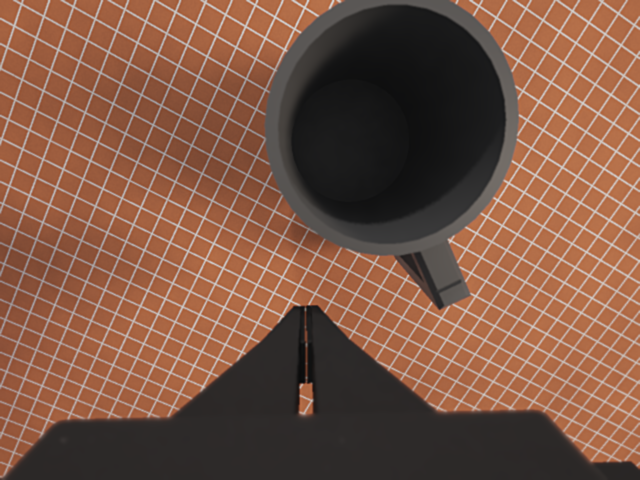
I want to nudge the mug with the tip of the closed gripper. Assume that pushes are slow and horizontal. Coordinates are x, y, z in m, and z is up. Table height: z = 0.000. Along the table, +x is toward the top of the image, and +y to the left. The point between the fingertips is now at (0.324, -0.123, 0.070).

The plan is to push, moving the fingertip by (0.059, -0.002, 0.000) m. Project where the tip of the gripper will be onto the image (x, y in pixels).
(309, 165)

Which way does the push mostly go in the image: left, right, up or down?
up

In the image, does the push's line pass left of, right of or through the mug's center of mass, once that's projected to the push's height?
Left of it

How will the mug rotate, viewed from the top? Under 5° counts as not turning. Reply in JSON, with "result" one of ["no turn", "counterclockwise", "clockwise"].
{"result": "clockwise"}

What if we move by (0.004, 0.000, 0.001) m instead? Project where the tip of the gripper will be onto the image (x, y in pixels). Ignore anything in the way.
(305, 314)
